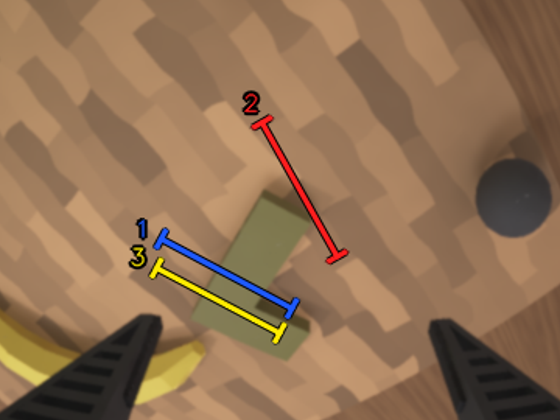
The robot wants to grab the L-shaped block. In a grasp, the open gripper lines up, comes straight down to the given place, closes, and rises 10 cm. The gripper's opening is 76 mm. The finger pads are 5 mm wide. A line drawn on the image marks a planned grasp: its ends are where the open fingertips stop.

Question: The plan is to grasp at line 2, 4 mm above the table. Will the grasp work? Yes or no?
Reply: No
